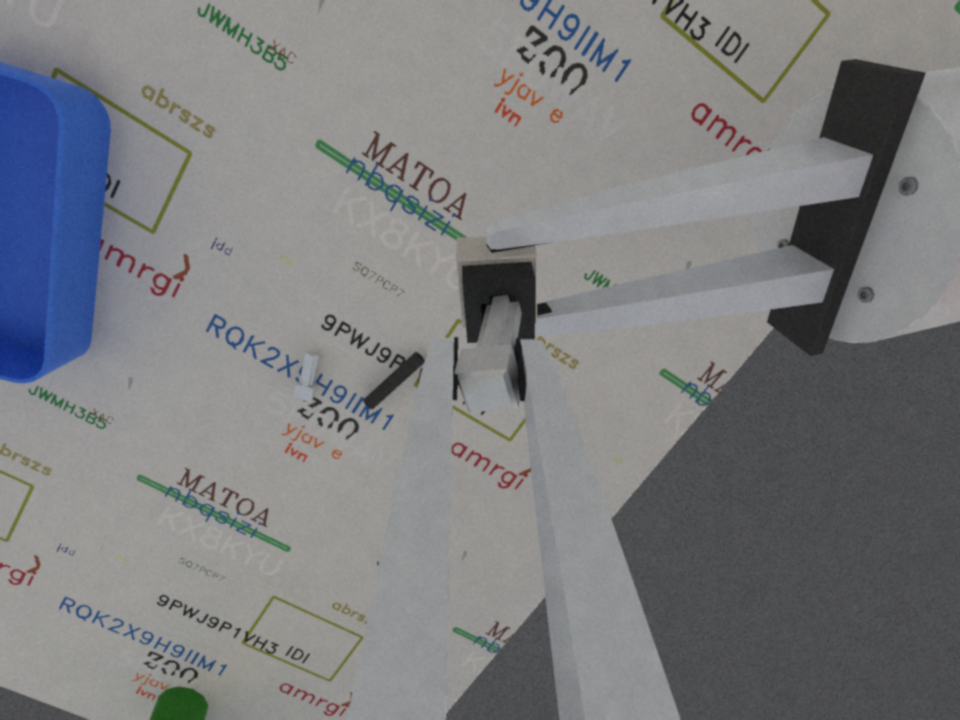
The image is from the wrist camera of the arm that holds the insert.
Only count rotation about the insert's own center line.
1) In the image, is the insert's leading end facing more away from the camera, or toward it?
away
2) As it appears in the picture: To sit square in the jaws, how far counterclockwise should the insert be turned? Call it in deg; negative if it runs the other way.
-17.0
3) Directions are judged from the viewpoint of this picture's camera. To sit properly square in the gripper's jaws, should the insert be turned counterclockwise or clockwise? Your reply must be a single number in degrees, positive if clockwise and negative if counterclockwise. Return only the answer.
17.0
